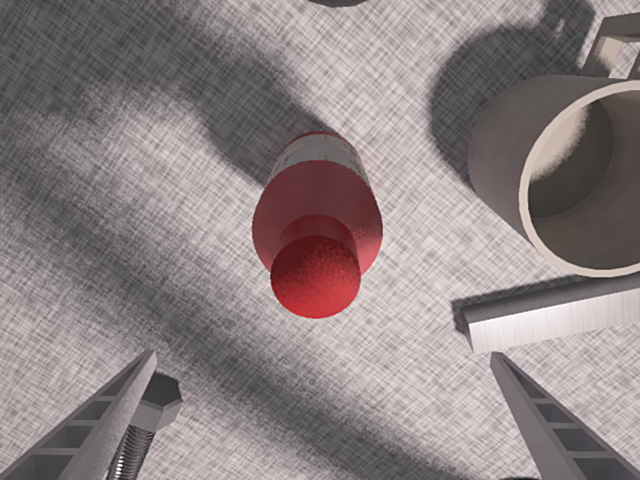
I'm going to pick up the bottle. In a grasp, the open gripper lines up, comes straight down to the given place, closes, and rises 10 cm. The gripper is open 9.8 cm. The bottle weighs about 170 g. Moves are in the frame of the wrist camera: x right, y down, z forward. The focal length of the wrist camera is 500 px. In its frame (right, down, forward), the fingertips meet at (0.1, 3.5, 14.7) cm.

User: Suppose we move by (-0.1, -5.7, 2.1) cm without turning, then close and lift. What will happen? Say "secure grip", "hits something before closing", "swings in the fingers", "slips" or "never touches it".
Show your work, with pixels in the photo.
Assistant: Open fingertips: (174, 174) and (465, 174)
Their height above the table: 12.0 cm
Way in: clear.
Between the pads: nothing. They close 1.0 cm to the side of it.
Answer: never touches it

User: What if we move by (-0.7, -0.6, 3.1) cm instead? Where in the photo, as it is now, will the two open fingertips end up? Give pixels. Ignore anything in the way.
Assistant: (164, 319) and (440, 320)

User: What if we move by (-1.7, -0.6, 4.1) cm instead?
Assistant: (147, 317) and (408, 318)
